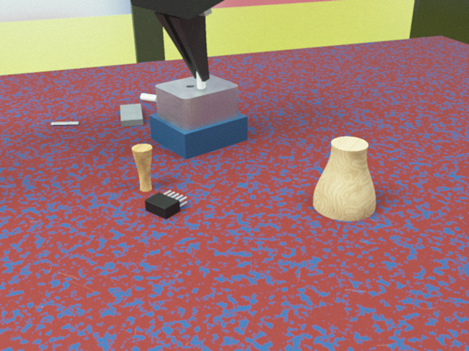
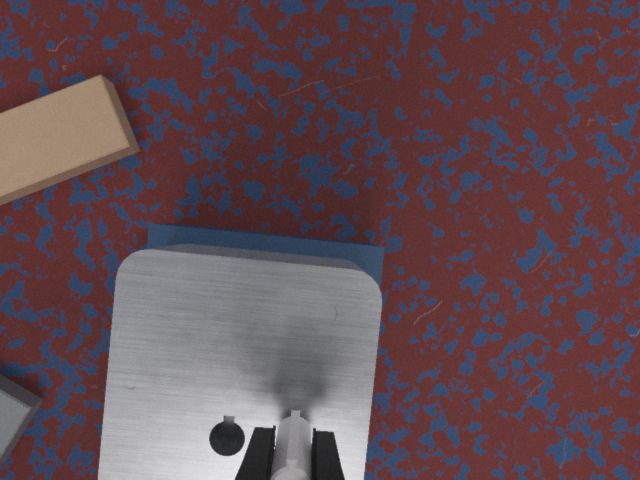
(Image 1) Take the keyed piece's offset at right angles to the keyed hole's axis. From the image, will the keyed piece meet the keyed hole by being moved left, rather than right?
Yes
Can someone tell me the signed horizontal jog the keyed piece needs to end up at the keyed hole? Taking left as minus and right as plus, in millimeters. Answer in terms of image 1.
-12.4 mm
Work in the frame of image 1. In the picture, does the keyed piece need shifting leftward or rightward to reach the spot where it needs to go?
It needs shifting leftward.
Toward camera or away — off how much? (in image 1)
11.9 mm toward the camera.
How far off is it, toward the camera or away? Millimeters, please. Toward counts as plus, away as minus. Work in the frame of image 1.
+11.9 mm
